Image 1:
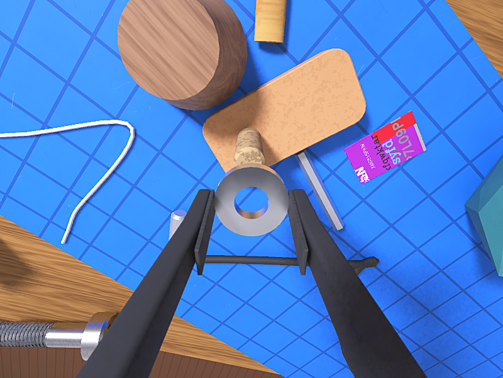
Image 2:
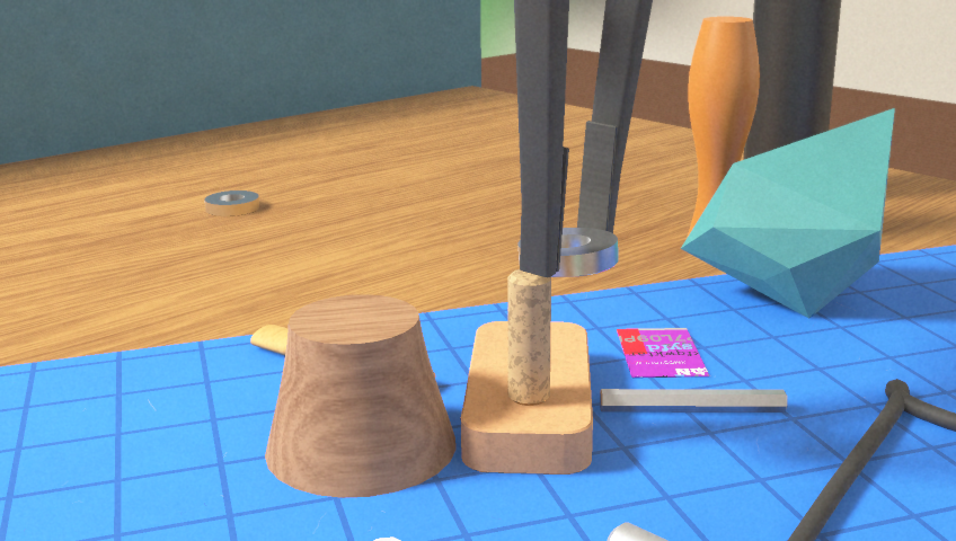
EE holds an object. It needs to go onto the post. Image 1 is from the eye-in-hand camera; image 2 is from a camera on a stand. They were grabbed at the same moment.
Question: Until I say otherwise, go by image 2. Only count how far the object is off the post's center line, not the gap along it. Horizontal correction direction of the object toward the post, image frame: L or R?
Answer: L
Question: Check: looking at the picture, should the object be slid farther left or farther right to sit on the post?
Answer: Farther left
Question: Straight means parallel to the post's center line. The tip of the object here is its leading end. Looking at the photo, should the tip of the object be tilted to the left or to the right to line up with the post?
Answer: To the left.
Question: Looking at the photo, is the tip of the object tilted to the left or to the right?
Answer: To the right.
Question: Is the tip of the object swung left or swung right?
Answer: It's swung right.
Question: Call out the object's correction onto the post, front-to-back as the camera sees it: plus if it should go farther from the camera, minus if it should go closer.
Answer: +6 mm
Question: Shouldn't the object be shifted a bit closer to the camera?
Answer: No
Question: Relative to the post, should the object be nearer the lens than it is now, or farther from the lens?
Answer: Farther
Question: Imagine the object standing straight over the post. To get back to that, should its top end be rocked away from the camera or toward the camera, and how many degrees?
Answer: Toward the camera, 2 degrees.
